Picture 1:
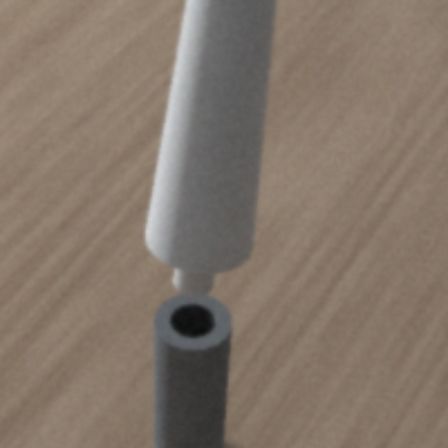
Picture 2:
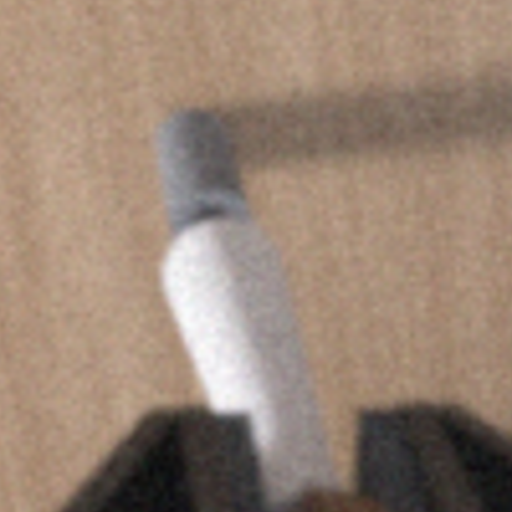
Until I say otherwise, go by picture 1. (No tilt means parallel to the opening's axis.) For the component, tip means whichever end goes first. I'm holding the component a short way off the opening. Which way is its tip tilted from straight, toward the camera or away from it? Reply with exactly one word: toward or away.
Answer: toward
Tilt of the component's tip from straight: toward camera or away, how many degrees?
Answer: Toward, 5°
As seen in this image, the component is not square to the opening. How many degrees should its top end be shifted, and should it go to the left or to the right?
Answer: 4 degrees, to the left
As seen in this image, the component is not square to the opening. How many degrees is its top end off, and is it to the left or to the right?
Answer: 4 degrees, to the right
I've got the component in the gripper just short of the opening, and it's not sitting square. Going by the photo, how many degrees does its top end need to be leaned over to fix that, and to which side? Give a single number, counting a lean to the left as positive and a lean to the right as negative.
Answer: 4°
